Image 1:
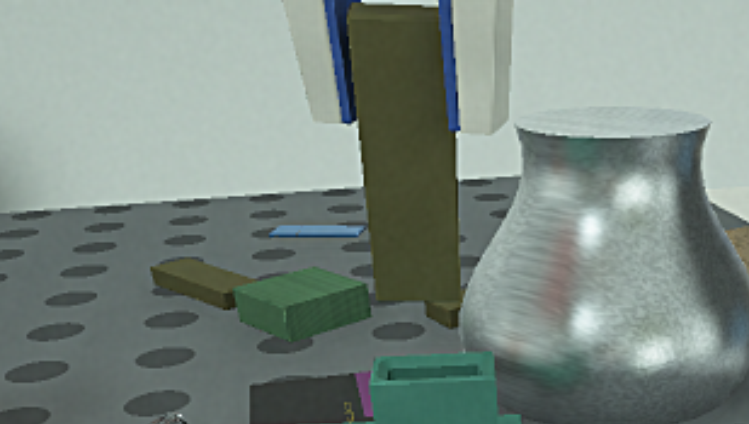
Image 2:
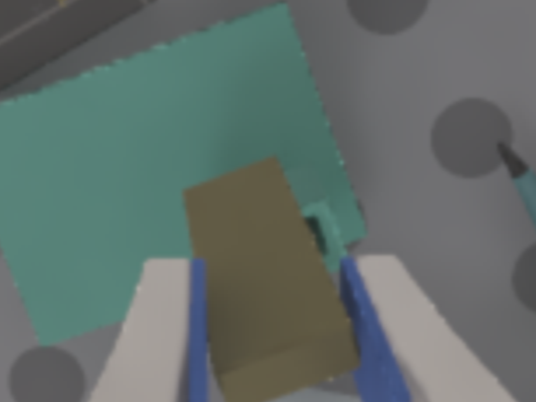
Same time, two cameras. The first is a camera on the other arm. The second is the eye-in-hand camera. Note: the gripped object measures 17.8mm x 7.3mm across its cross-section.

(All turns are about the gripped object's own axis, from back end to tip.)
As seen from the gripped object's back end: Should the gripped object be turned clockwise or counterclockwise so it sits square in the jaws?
clockwise
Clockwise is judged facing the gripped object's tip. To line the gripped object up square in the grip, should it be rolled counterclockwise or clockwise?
counterclockwise
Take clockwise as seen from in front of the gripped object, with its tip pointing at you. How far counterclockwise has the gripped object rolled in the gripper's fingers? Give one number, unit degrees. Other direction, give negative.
-20
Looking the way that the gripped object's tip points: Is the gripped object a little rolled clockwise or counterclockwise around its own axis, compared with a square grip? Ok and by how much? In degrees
20° counterclockwise
